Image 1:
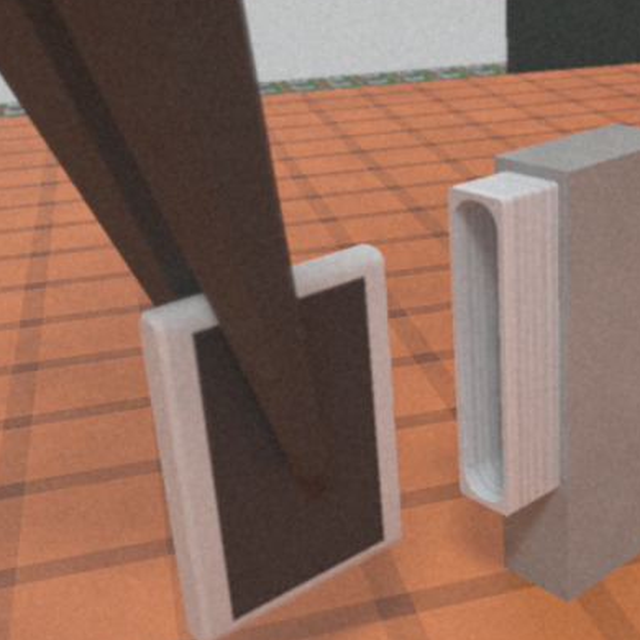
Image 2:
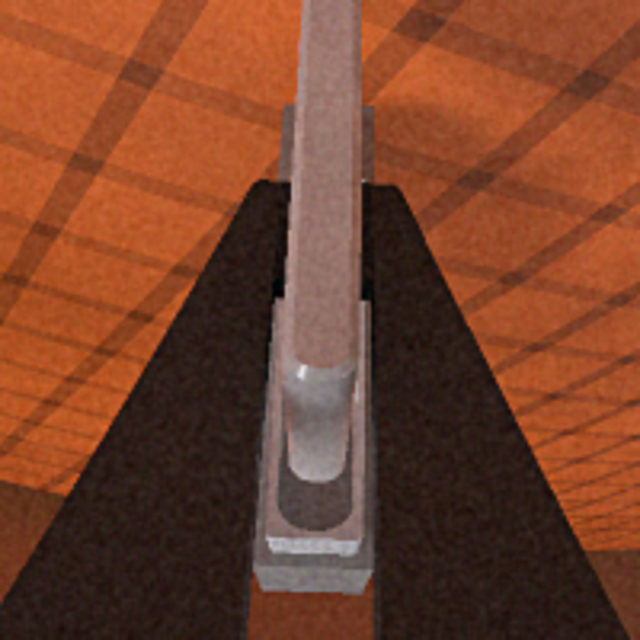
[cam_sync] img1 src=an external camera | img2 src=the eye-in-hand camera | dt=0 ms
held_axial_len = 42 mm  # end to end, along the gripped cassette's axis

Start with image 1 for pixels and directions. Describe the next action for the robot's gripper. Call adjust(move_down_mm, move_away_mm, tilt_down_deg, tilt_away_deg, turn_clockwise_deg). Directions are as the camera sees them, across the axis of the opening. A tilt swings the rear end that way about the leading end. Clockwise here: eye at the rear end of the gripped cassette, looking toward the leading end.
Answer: adjust(0.0, 0.0, 0, 0, 0)
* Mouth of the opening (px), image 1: (479, 358)
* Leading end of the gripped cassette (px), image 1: (384, 399)
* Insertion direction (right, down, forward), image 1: [0.71, -0.29, 0.64]
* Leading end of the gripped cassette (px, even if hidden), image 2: (323, 285)
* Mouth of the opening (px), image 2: (321, 345)
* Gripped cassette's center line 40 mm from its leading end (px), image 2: (328, 125)
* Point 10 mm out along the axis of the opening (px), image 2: (321, 322)
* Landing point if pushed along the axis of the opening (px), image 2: (321, 345)
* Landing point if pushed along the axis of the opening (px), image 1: (479, 358)
